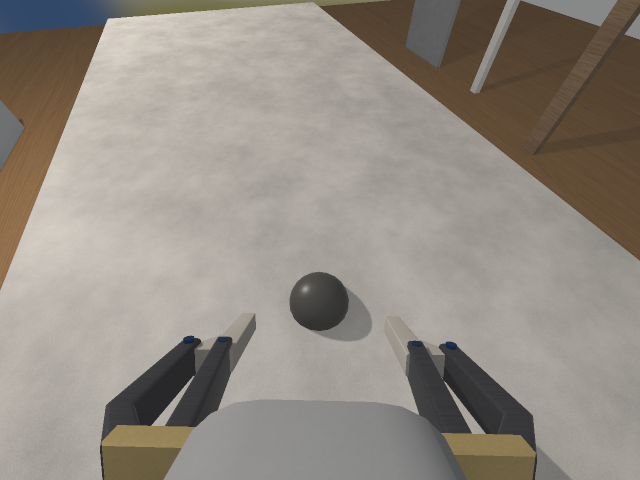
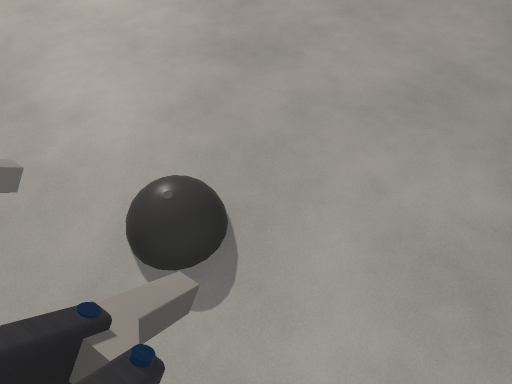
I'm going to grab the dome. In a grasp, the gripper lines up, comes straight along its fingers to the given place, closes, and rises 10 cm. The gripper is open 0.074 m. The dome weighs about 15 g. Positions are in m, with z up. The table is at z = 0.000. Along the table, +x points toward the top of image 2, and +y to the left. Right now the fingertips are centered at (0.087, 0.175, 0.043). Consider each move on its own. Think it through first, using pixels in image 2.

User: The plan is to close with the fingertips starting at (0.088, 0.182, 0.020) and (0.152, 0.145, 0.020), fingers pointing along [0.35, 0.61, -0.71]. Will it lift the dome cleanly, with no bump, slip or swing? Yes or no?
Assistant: Open fingertips: (92, 260) and (204, 137)
Their height above the table: 0.020 m
Way in: clear.
The fingers overlap it by 0.009 m from their tips.
They meet a corner or a slope.
That's too steep for friction to hold.
Answer: No

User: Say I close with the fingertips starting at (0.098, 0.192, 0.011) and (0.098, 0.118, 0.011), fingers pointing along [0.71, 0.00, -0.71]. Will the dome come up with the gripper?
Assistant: Open fingertips: (80, 249) and (261, 245)
Their height above the table: 0.011 m
Way in: clear.
The fingers overlap it by 0.002 m from their tips.
They meet a corner or a slope.
That's too steep for friction to hold.
Answer: No.
